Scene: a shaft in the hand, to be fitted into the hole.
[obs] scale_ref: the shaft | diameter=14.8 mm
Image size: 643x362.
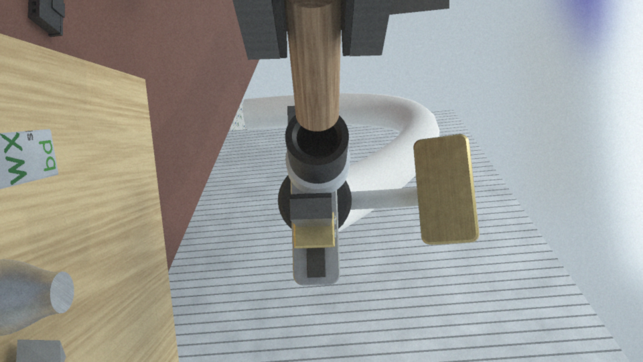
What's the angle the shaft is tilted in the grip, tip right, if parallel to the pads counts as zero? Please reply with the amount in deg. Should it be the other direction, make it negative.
0
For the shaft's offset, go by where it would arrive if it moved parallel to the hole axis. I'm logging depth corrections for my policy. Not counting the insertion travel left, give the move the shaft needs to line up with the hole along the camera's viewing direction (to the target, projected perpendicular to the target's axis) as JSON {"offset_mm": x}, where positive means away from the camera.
{"offset_mm": -1.6}
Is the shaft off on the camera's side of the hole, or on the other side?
the other side
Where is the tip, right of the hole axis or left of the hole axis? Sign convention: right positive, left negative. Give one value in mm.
0.4
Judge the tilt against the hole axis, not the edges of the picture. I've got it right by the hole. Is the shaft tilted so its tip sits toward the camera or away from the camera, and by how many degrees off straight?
Tip toward the camera, 9°
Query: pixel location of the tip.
[317, 113]
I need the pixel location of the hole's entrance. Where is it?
[316, 135]
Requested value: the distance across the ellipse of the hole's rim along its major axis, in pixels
41
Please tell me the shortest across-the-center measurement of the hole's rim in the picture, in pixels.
37
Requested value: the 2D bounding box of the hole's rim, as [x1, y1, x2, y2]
[296, 117, 337, 154]
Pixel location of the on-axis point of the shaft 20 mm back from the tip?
[315, 73]
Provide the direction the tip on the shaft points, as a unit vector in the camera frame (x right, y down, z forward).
[0.02, 0.49, 0.87]
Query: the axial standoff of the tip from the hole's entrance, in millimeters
14.2
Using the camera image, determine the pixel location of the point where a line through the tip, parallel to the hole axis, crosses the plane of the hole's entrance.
[317, 131]
